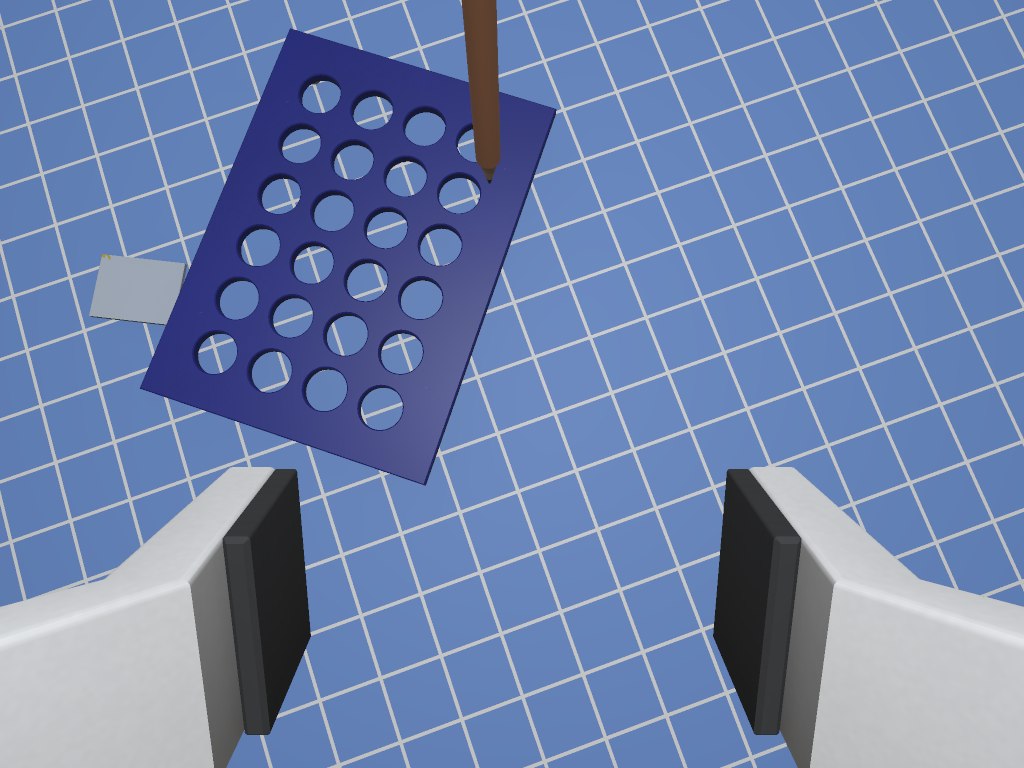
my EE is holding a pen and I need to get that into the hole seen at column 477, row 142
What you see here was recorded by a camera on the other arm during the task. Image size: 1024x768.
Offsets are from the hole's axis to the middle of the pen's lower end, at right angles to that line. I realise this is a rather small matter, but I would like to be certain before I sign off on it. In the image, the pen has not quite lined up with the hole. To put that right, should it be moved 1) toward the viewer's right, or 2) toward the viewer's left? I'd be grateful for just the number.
2
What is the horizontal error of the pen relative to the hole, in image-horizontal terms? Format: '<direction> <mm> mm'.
right 2.7 mm
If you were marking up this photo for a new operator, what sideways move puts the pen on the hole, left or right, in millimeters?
Left, 2.7 mm
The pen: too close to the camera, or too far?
Too close
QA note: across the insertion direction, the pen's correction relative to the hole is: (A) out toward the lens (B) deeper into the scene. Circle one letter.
B
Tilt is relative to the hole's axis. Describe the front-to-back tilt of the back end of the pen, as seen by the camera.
Leaning away from the camera
